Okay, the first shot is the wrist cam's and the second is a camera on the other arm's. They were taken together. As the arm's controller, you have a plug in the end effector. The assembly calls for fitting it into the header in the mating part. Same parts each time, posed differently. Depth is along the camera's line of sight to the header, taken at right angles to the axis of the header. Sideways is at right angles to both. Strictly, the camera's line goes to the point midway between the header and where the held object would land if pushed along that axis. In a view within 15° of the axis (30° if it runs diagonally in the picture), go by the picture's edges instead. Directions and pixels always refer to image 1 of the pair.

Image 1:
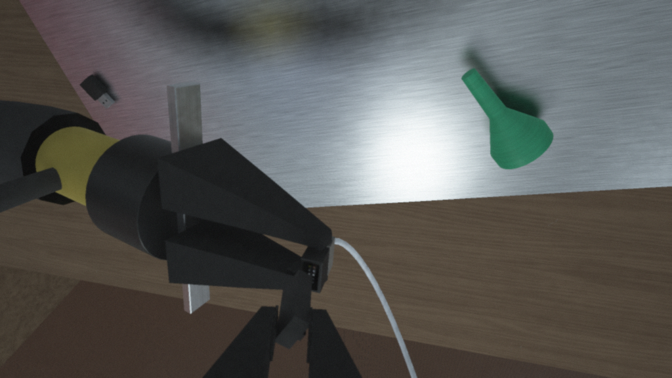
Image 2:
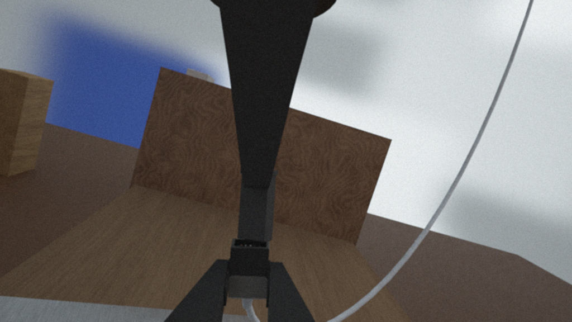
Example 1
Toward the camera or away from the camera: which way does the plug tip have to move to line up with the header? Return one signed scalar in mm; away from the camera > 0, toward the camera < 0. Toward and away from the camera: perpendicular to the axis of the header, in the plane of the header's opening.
-3
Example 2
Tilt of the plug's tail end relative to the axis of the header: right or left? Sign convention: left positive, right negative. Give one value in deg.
-14.2
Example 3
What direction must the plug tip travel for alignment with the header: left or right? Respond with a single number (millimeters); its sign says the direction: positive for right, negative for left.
4

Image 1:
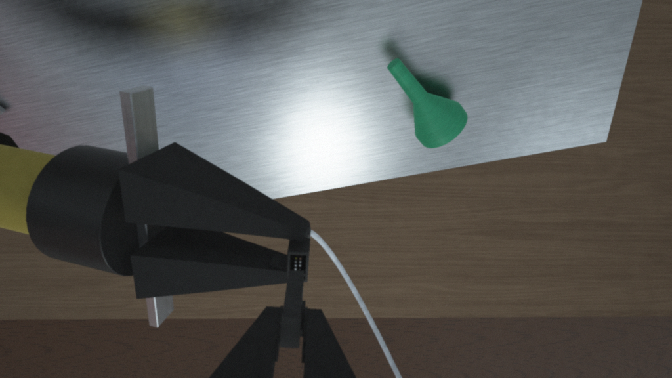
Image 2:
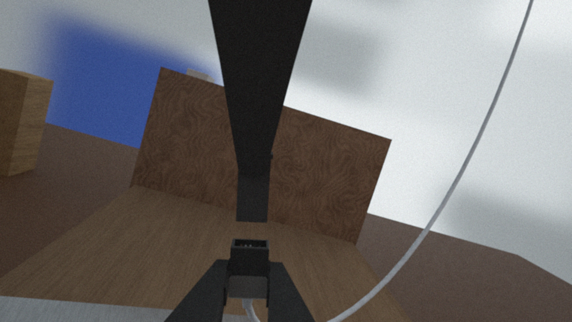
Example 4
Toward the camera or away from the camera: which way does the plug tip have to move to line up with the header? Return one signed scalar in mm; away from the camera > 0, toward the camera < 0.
0
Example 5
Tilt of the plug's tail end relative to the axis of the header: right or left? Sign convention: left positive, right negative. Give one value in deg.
0.0
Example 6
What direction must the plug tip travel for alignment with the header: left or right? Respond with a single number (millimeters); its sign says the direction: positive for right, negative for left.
0

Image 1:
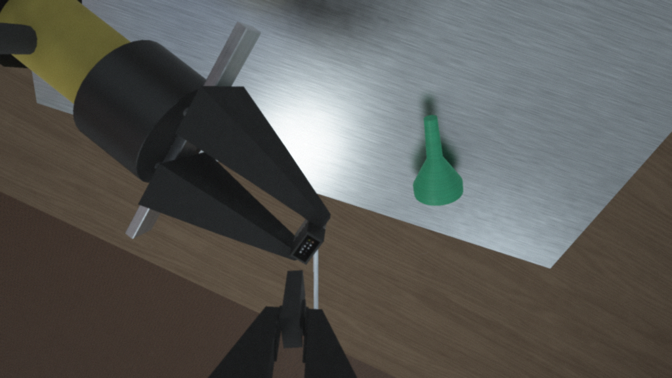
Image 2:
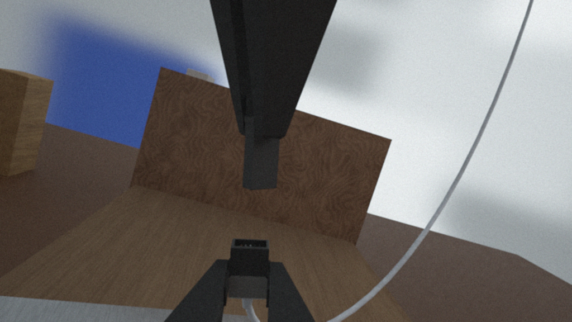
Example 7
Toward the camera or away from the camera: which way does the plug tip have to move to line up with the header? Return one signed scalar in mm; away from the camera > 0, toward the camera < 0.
-2
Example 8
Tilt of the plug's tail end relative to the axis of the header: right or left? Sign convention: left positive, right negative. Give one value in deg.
-3.9
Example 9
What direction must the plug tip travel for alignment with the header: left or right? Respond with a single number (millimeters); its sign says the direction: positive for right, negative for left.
1
